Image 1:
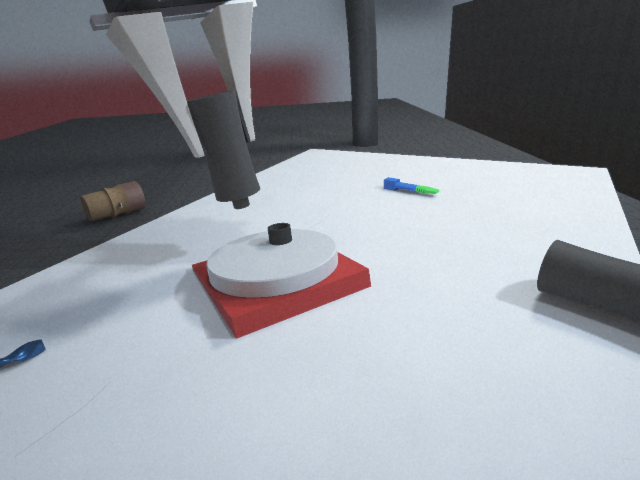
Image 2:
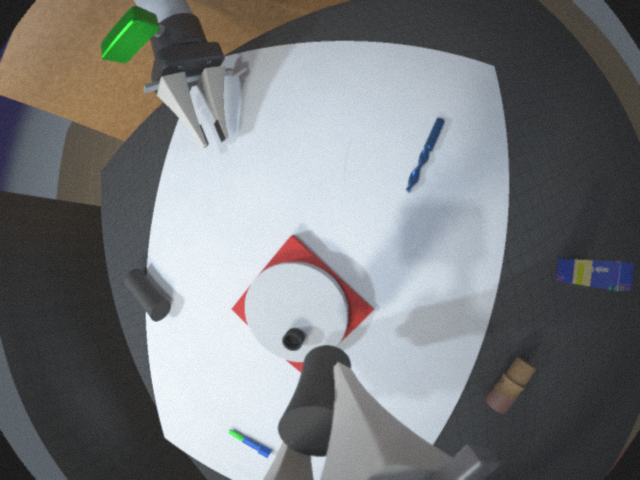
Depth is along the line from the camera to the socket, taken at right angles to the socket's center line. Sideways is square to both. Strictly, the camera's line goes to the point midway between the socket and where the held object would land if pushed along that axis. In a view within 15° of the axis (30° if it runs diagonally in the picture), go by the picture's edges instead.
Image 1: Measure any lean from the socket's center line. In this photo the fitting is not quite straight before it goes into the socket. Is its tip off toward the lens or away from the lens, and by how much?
Away from the lens, 2.8°
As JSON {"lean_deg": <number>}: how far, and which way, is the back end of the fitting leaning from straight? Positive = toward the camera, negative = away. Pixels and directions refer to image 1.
{"lean_deg": 2.8}
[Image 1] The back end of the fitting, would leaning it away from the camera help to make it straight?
Yes
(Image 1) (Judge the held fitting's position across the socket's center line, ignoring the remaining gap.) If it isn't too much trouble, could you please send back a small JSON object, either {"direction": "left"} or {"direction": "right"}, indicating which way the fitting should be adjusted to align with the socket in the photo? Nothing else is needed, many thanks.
{"direction": "right"}
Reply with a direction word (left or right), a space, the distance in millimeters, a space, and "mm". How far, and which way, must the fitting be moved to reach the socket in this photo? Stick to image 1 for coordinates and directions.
right 24.7 mm
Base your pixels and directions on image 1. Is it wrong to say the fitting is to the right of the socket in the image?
Yes
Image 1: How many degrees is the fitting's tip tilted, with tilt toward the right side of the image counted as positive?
5.8°
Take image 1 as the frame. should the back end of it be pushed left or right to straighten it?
right
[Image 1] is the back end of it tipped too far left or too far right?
left
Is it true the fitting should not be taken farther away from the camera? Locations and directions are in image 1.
Yes
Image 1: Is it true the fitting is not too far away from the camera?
No
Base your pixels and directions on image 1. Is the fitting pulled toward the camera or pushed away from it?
pushed
